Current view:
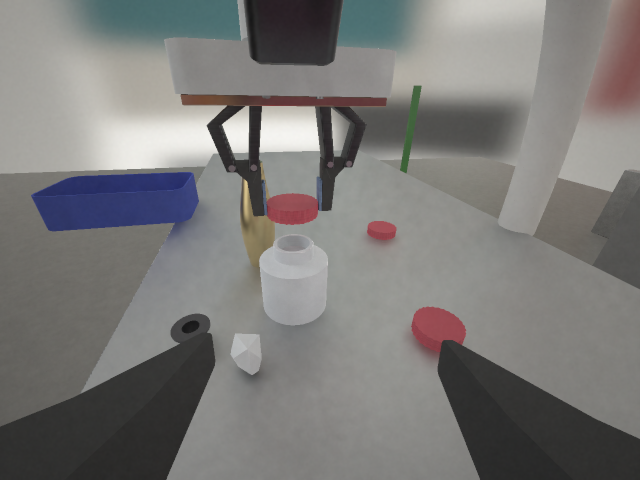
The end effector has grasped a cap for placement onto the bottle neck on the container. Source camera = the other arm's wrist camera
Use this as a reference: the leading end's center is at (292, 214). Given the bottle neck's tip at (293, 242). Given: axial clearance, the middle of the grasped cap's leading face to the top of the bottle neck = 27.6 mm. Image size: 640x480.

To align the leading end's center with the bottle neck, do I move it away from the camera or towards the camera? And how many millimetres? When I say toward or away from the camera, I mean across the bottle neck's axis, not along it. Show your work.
Leading end at (292, 214), bottle neck at (293, 242)
Gap along the axis ≈ 27.6 mm
Pushed straight on, it lands at (293, 242)
Its miss has a component of 0.0 px away from the camera
Scale that way ≈ 0.55 px/mm
Offset = 0.0 / 0.55 = 0.0 mm
=> 0.0 mm
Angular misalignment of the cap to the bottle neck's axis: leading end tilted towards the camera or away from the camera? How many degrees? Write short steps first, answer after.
If it were straight, the cap would be seen about 67° from end-on
It's seen about 67° from end-on
Its rear end leans 67 - 67 = 0°
=> 0 deg
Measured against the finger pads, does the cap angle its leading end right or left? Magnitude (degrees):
0 deg
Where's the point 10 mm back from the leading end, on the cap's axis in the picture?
(292, 202)
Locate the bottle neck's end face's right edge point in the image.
(312, 242)
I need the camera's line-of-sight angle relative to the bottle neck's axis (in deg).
61 deg
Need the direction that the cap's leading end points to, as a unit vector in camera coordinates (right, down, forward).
[-0.01, 0.88, 0.47]
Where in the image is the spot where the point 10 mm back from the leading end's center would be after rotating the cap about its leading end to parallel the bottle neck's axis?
(292, 202)
